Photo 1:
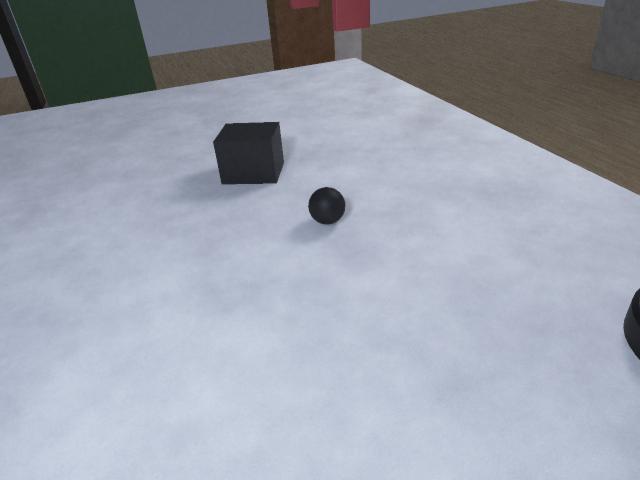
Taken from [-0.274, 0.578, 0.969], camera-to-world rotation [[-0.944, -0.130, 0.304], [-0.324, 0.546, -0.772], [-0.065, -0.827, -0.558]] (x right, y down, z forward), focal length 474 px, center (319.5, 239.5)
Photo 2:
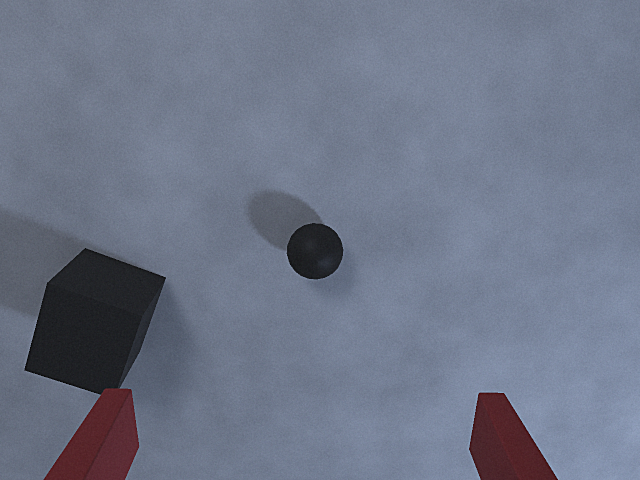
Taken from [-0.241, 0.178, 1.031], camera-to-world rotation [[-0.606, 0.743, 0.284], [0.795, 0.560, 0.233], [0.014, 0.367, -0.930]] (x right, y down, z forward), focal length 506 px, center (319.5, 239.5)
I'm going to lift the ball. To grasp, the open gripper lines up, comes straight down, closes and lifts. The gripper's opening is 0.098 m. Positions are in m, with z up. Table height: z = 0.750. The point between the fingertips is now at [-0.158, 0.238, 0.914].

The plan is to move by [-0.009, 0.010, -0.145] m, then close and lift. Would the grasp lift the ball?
Yes

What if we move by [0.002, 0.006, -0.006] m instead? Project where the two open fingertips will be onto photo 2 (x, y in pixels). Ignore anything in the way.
[155, 419] and [477, 422]
